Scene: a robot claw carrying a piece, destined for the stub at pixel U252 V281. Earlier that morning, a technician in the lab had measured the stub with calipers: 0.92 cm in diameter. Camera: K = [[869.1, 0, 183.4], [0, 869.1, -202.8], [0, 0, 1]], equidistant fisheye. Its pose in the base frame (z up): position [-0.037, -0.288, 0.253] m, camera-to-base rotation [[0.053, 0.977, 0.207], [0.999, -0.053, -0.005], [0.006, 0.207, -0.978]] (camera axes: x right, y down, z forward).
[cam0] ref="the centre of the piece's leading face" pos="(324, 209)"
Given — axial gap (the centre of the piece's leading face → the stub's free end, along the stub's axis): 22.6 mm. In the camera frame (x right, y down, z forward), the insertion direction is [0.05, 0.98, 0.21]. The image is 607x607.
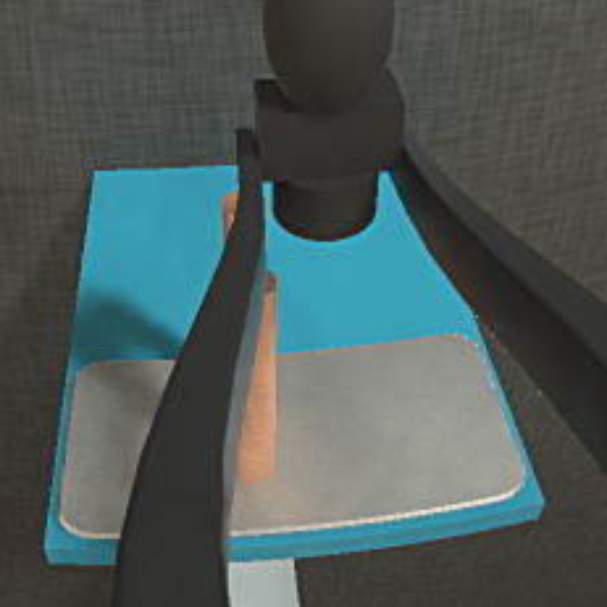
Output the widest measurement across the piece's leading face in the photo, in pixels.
104

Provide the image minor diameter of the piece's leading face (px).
64

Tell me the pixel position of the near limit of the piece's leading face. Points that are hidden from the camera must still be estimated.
(326, 242)

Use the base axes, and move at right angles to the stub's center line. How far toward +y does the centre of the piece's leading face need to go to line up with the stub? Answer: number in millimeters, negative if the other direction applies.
-12

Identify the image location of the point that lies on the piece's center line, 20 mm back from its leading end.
(327, 111)

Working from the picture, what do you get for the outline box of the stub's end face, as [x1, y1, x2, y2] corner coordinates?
[227, 265, 277, 298]

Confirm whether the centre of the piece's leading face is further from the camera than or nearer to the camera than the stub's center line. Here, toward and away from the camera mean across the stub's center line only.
nearer

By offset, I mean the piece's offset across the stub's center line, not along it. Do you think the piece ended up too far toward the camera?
Yes

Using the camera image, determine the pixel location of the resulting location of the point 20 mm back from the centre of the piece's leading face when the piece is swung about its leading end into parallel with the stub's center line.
(327, 111)

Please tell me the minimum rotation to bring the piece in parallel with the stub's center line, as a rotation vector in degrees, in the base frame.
[0, 0, 0]

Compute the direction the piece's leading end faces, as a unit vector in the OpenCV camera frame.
[0.05, 0.98, 0.21]

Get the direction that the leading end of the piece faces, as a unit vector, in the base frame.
[1.00, 0.00, 0.00]

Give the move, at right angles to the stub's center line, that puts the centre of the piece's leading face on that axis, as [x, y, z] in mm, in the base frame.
[0.0, -11.8, -6.9]

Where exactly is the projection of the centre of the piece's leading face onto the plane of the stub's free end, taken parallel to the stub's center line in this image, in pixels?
(320, 301)

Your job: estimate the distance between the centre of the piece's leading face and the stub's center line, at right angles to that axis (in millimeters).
14
